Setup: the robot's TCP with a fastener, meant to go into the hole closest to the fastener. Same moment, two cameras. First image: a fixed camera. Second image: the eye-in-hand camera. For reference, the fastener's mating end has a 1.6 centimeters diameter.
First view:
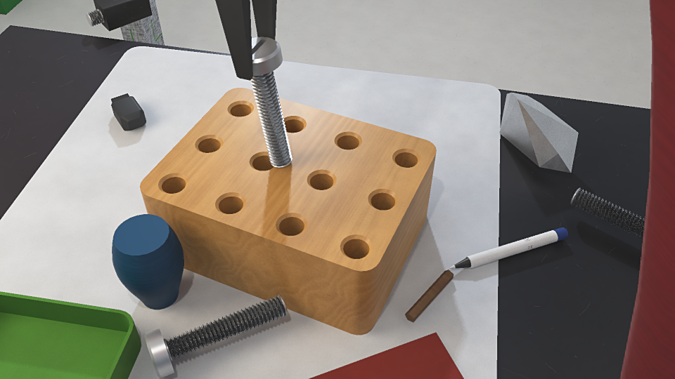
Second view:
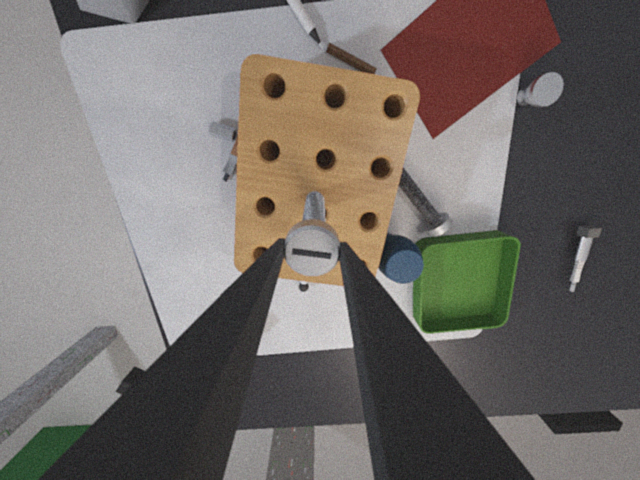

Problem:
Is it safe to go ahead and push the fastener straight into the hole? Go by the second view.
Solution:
Not yet. Tilt the fastener's back end 7 degrees toward the top of the picture, pivoting on its tip. Shift the fastener 0.0024 m right and 0.0126 m toward the bottom of the picture. Then push it straight in.
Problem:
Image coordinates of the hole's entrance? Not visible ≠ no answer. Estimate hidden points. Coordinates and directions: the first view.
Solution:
(263, 161)
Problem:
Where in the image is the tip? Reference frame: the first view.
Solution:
(281, 161)
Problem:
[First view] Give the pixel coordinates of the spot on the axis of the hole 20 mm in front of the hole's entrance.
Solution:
(261, 140)
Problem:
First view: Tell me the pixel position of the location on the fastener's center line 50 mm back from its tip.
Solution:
(268, 104)
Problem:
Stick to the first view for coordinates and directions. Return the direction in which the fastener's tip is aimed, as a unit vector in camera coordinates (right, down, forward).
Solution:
[0.12, 0.73, 0.67]
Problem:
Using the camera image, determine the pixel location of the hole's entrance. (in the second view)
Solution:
(317, 214)
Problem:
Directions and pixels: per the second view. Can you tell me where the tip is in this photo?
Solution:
(315, 200)
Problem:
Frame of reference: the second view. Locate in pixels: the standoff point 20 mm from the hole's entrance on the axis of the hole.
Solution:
(317, 219)
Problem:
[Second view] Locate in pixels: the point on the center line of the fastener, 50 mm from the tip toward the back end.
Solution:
(313, 222)
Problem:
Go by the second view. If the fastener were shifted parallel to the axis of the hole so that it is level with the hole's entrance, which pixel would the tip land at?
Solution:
(315, 199)
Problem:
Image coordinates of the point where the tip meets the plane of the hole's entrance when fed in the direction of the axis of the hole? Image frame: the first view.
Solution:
(281, 162)
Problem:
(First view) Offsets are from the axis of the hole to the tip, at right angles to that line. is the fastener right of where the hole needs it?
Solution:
yes
